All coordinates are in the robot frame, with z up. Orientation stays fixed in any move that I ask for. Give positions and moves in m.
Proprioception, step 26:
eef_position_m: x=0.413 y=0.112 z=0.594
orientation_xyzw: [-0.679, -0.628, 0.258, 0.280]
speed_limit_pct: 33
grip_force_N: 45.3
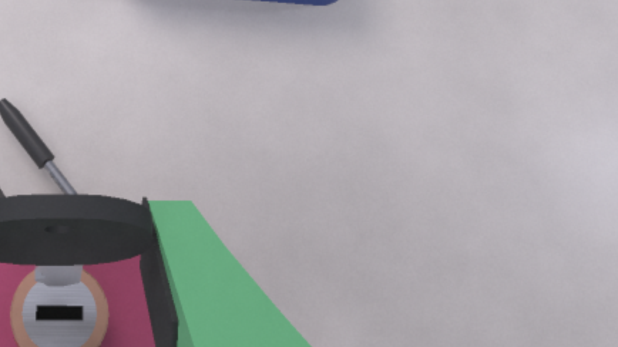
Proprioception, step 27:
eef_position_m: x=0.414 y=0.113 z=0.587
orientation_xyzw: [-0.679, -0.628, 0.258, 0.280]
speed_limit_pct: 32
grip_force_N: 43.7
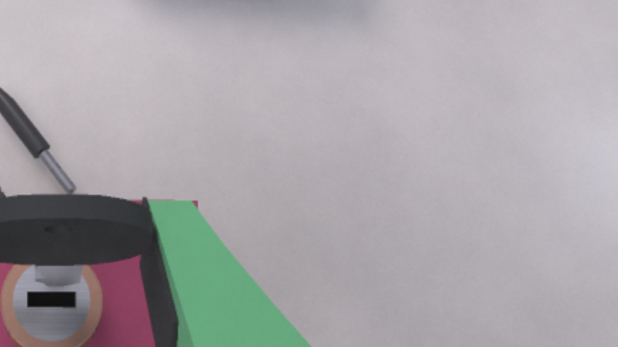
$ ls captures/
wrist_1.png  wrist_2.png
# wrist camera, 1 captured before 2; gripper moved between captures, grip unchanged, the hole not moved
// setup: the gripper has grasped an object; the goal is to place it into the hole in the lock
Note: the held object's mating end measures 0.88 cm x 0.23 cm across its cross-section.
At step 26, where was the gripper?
x=0.413 y=0.112 z=0.594

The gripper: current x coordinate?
0.414

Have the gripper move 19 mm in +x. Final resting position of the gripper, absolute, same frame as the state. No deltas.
x=0.433 y=0.113 z=0.587
